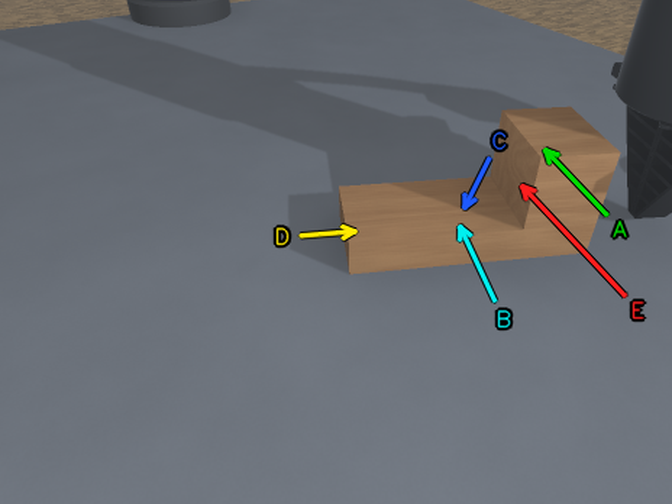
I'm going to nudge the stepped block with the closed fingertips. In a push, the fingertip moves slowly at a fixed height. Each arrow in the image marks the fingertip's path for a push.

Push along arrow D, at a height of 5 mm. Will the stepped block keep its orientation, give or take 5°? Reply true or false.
true
